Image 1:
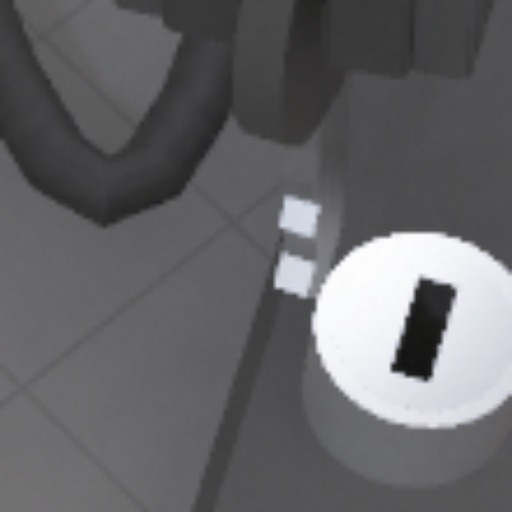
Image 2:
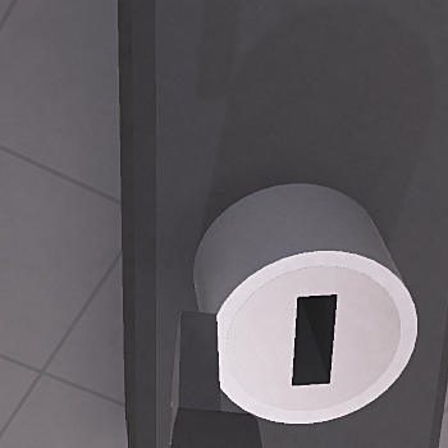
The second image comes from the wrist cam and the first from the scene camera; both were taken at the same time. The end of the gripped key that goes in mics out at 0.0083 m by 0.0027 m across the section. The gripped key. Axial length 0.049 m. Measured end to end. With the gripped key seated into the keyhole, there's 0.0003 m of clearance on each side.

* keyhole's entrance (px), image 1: [424, 329]
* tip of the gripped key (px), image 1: [306, 280]
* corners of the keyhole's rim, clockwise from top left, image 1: [418, 275], [458, 287], [429, 383], [389, 371]
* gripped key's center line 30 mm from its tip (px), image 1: [318, 16]
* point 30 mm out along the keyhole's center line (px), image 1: [473, 135]
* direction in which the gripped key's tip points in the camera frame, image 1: [0.00, 0.61, 0.79]
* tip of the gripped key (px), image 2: [193, 343]
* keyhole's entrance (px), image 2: [314, 340]
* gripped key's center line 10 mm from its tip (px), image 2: [193, 411]
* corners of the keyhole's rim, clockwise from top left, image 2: [297, 296], [337, 293], [329, 383], [291, 385]
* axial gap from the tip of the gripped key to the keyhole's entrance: 1 mm
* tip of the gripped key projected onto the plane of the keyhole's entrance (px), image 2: [192, 339]
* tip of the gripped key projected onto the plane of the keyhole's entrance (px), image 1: [305, 283]
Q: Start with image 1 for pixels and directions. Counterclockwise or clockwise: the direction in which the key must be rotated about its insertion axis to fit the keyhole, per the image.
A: counterclockwise
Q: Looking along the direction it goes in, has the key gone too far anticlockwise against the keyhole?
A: No
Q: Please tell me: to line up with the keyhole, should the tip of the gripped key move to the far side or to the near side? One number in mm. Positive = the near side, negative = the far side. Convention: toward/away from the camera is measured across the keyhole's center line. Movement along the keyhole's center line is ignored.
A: 2
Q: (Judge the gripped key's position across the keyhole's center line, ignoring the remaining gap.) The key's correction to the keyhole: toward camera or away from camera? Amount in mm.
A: Toward camera, 2 mm.
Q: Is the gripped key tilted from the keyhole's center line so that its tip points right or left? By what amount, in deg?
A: right, 6 degrees
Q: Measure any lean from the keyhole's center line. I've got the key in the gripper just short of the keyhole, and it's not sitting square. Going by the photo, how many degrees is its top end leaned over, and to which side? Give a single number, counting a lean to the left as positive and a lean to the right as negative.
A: 6°
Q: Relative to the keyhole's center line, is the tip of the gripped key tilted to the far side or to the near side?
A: near side
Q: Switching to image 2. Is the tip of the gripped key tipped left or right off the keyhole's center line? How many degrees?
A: right, 4 degrees
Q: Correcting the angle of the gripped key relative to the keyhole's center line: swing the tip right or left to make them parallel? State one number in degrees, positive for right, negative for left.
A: -4
